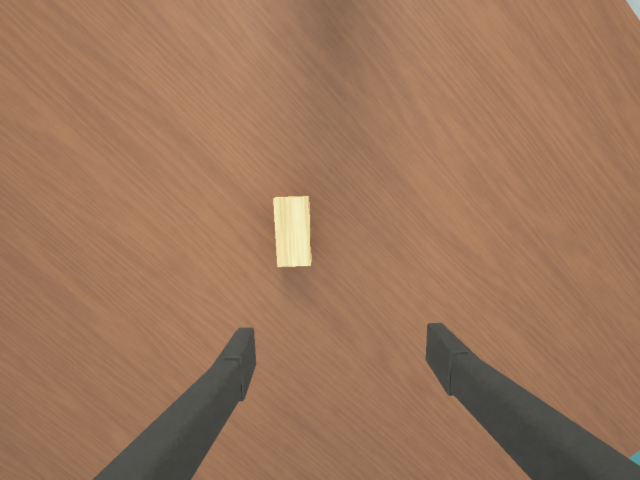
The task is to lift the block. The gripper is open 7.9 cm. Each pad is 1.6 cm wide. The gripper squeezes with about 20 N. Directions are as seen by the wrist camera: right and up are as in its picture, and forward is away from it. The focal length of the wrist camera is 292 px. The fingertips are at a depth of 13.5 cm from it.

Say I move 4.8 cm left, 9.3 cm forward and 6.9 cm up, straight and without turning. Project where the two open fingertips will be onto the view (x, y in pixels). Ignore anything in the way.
(220, 213) and (321, 211)

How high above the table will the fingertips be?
5.6 cm

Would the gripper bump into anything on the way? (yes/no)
no

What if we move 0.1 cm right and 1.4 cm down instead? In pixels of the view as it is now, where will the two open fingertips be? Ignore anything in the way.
(257, 377) and (427, 373)

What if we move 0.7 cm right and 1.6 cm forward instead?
(274, 335) and (427, 331)

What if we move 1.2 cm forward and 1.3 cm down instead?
(260, 364) and (417, 360)

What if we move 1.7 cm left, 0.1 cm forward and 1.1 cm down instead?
(218, 369) and (387, 364)

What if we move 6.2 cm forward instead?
(275, 312) and (392, 309)

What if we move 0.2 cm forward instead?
(256, 344) and (424, 340)

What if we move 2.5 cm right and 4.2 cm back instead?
(304, 393) and (549, 387)
